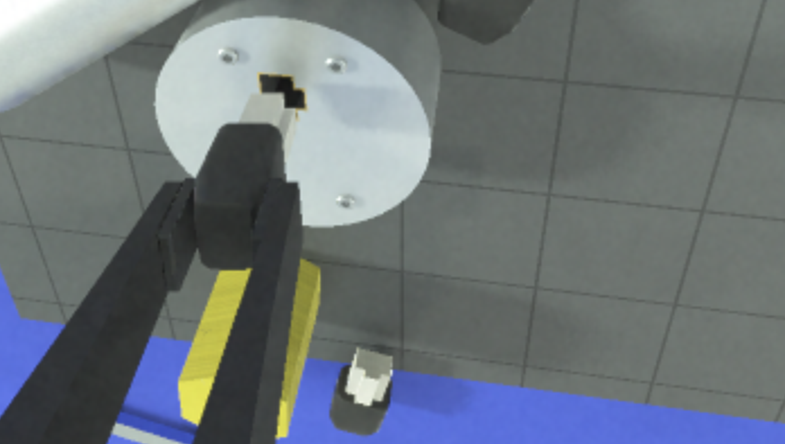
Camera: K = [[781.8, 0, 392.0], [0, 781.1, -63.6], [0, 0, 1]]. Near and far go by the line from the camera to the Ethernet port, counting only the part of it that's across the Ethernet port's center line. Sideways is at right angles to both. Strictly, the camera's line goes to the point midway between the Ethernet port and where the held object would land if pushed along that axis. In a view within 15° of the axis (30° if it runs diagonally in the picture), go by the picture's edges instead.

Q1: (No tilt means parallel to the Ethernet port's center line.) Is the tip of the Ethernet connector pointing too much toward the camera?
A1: No
